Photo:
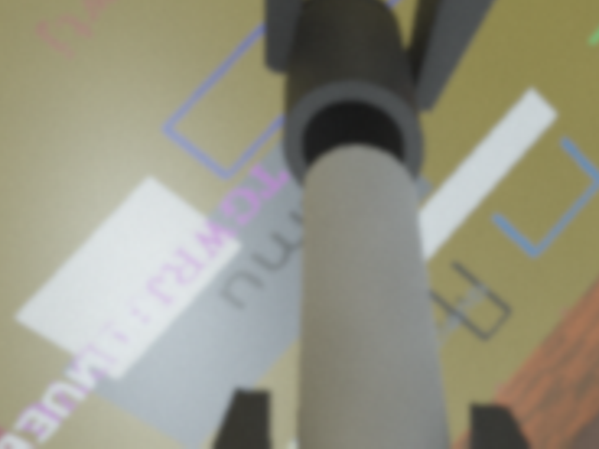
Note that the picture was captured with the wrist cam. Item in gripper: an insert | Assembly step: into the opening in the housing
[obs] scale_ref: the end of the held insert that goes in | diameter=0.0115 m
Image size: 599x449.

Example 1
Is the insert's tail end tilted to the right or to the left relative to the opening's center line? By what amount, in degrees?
1° left
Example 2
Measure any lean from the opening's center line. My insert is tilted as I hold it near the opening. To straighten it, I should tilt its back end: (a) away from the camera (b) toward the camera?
b
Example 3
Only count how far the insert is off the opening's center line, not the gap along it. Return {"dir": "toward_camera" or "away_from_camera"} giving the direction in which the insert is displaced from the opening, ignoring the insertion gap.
{"dir": "toward_camera"}
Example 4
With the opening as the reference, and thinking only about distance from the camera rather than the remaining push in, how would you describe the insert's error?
Closer to the camera than the target
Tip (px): [359, 196]
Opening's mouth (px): [353, 146]
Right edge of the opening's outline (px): [405, 145]
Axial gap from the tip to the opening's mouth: 11.3 mm
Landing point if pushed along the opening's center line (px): [353, 124]
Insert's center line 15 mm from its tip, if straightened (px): [370, 325]
